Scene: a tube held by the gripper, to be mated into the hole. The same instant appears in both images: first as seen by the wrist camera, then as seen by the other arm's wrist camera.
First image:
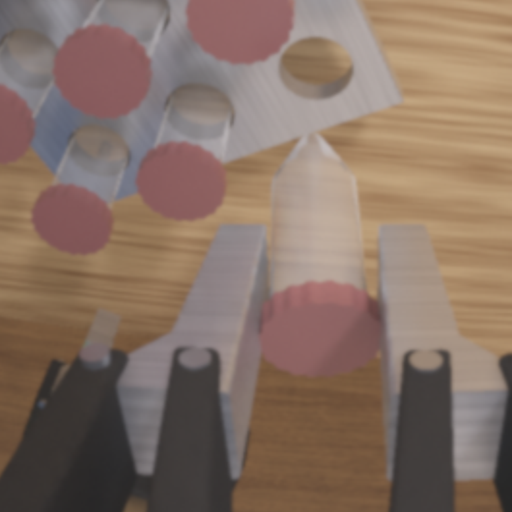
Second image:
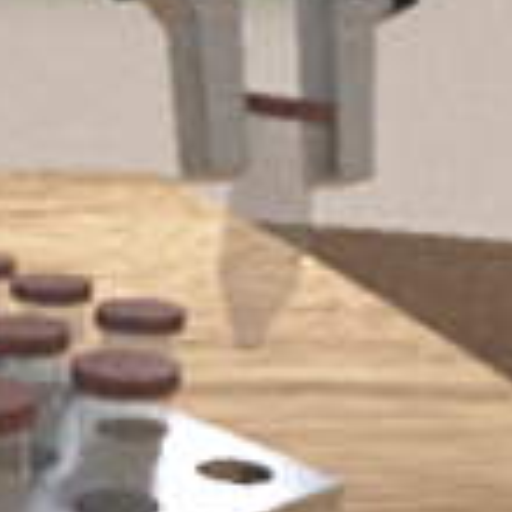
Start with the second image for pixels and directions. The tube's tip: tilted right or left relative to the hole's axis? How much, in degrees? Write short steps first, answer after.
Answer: Tip at [246, 347]
50 mm back along its center line: [279, 139]
If it were straight, that would be at [267, 138]
The difference has a component of 12.8 px right
At about 4.45 px/mm, that's 12.8 / 4.45 = 2.9 mm
Its tail end leans asin(2.9 / 50) = 3° that way, so its tip points left
=> left, 3°

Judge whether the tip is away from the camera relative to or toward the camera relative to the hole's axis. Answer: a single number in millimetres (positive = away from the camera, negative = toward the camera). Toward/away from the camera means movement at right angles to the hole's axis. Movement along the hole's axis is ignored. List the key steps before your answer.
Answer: The second image: tip at [246, 347], hole at [233, 471]
The first image: tip at [311, 140], hole at [315, 69]
Let g be the gap along the axis, d the offset away from the second image's camera, and s the offset to the right in the second image
s ≈ 0.0 mm
In the second image it looks 29.7 mm out along the axis: 0.93 g + 0.36 d = 29.7
In the first image it looks 17.3 mm out along the axis: 0.54 g - 0.78 d + 0.3 s = 17.3
Solving: g = 32.0 mm, d = -0.1 mm
=> -0.1

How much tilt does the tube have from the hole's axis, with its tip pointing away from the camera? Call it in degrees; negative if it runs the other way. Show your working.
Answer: If it were straight, the tube would be seen about 75° from end-on
It's seen about 77° from end-on
Its tail end leans 77 - 75 = 2° away from the camera, so its tip points toward the camera
=> -2
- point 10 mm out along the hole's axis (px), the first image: [314, 89]
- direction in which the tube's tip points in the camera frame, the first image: [-0.07, -0.64, 0.76]
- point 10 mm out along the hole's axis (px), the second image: [237, 433]
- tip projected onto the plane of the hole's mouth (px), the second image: [233, 471]
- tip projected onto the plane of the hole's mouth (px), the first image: [315, 69]

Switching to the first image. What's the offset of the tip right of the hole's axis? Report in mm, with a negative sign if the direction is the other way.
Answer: 0.0
